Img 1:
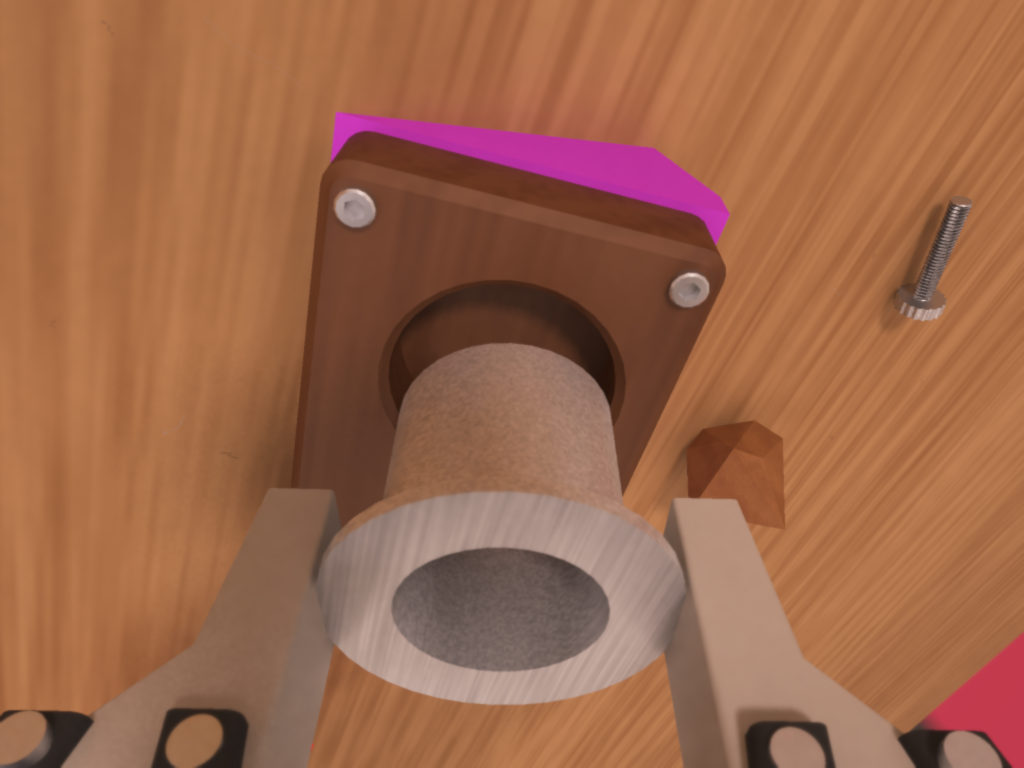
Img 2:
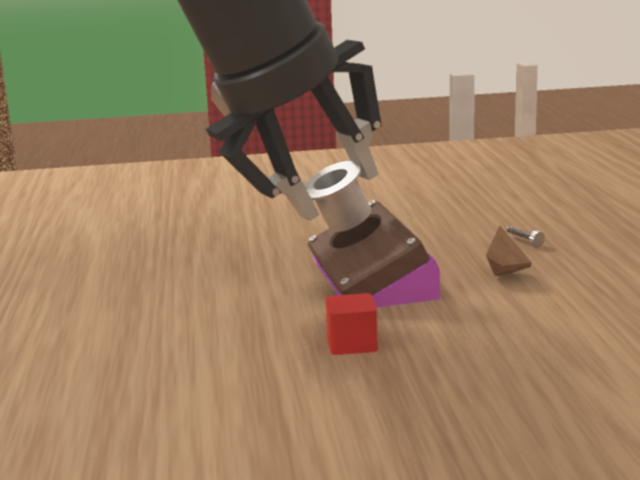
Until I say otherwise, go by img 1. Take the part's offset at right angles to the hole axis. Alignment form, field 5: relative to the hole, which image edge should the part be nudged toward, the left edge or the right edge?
Left edge
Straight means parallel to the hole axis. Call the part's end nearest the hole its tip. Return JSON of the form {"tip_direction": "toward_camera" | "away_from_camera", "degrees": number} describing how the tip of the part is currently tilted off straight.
{"tip_direction": "toward_camera", "degrees": 4}
